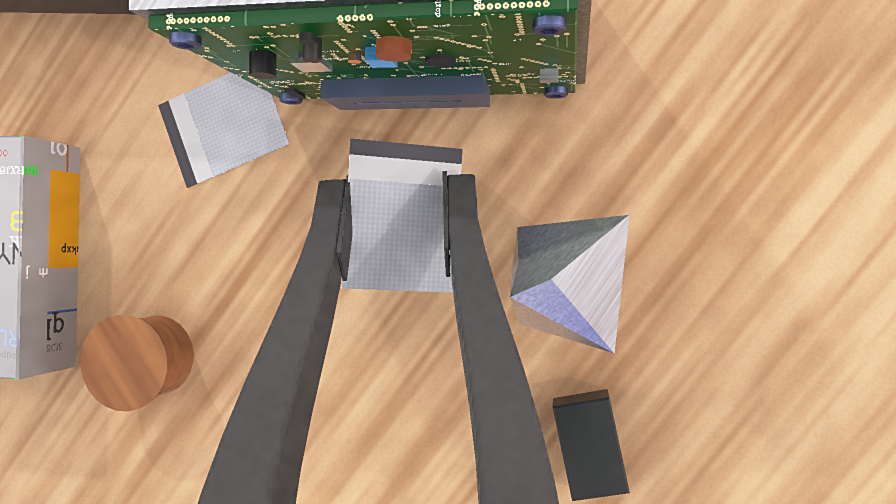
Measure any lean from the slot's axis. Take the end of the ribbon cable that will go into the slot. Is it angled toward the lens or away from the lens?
Toward the lens
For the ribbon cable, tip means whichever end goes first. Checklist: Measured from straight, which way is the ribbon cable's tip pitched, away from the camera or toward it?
The tip is pitched 2° toward the camera.
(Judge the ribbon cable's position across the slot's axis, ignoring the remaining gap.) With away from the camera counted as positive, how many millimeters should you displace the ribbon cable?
16.7 mm
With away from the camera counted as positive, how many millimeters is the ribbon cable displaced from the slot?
-16.7 mm
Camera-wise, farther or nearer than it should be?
Nearer
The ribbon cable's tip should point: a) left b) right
a
